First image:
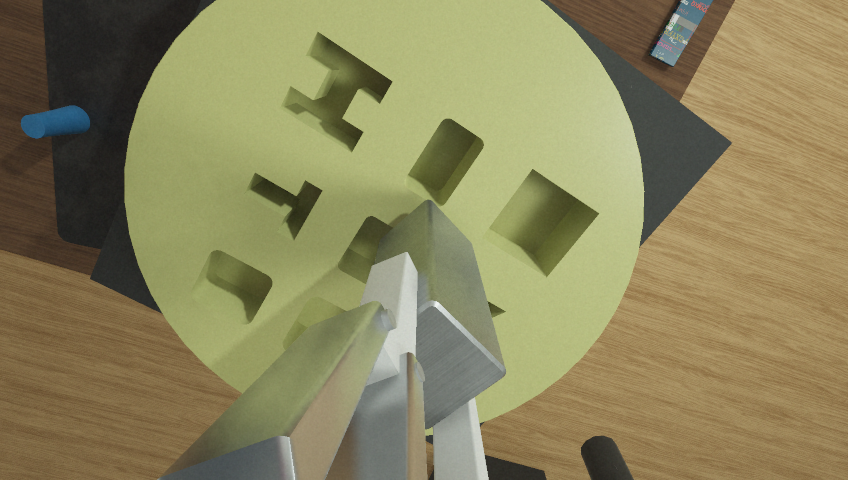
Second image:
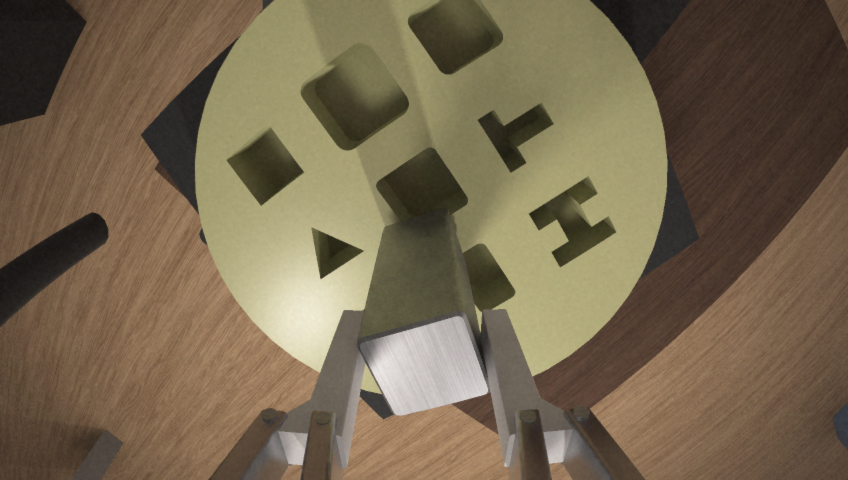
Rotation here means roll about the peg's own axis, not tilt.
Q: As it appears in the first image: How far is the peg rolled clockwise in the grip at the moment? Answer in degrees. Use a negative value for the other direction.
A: -18
